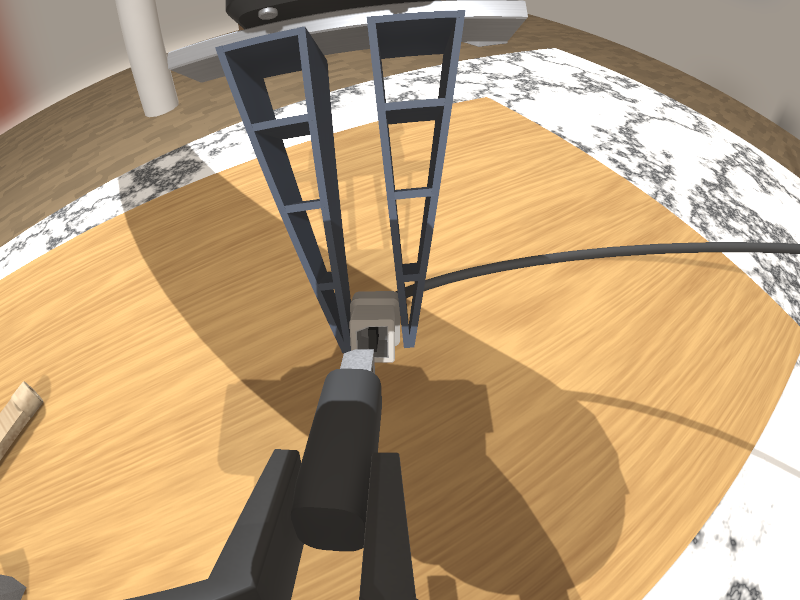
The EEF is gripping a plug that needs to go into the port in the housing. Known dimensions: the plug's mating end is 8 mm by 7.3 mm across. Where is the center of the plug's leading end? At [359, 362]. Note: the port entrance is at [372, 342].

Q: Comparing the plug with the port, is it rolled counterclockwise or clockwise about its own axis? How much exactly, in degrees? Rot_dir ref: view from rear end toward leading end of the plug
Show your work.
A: Across its leading end, its midline runs from [345, 362] to [374, 362]
Matched to the port, that would run from [345, 362] to [374, 362]
So it's rolled about 0°
=> 0 degrees
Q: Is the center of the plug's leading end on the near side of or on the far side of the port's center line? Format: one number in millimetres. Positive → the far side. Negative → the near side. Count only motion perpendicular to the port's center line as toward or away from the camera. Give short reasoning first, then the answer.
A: Leading end at [359, 362], port at [372, 342]
Gap along the axis ≈ 12.0 mm
Pushed straight in, it lands at [363, 343]
Its miss has a component of 2.3 px to the far side
Scale that way ≈ 3.38 px/mm
Offset = 2.3 / 3.38 = 0.7 mm
=> +0.7
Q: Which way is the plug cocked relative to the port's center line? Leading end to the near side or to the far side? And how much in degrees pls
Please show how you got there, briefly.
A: If it were straight, the plug would be seen about 27° from end-on
It's seen about 35° from end-on
Its rear end leans 35 - 27 = 8° to the far side, so its leading end points to the near side
=> 8 degrees to the near side
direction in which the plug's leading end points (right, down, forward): [0.03, -0.43, 0.90]
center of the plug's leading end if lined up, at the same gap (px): [369, 361]
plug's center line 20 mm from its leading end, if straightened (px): [351, 406]
